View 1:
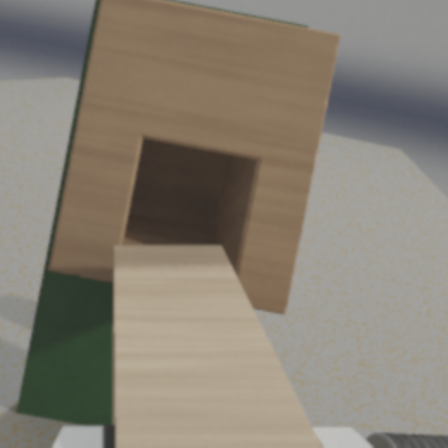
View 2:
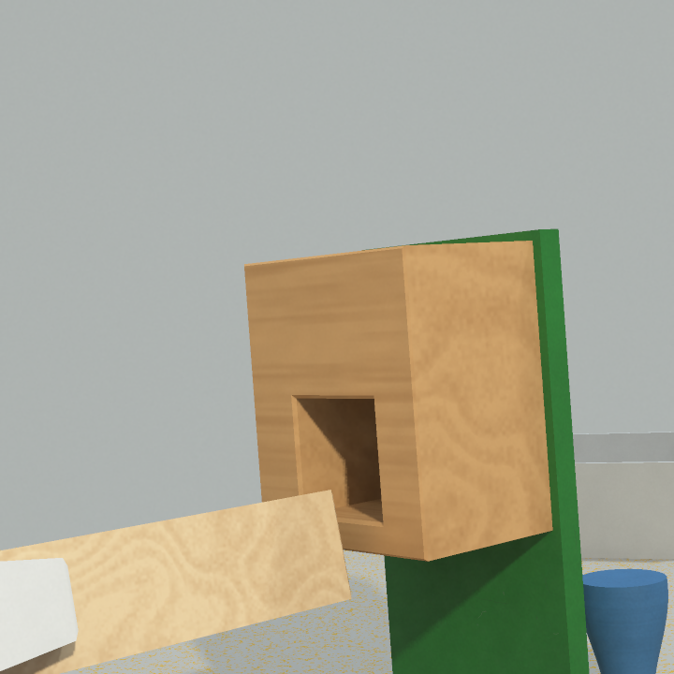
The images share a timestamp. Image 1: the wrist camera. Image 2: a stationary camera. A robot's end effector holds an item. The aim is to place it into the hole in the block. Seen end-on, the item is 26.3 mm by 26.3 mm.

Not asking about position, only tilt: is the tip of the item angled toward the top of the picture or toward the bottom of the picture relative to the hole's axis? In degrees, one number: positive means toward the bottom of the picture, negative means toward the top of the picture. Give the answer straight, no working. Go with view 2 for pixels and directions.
0

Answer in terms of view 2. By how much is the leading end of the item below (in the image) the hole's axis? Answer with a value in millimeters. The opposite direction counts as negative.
20

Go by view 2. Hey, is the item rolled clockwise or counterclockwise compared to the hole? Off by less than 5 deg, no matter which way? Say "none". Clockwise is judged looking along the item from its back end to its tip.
counterclockwise

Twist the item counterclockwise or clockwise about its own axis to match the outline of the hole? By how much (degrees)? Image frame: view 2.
clockwise, 10 deg

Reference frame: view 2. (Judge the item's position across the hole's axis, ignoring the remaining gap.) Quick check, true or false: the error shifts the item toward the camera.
False
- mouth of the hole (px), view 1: (189, 206)
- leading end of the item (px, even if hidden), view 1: (166, 297)
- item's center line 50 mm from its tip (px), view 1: (187, 395)
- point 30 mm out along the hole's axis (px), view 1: (202, 240)
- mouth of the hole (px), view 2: (335, 458)
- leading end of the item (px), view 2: (311, 548)
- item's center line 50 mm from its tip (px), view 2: (139, 585)
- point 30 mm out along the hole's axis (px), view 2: (239, 475)
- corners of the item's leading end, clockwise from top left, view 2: (273, 505), (332, 494), (351, 593), (290, 599)
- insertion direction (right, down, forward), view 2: [0.76, -0.07, 0.65]
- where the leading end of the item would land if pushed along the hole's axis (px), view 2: (336, 542)
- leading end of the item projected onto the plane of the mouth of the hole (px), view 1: (164, 286)
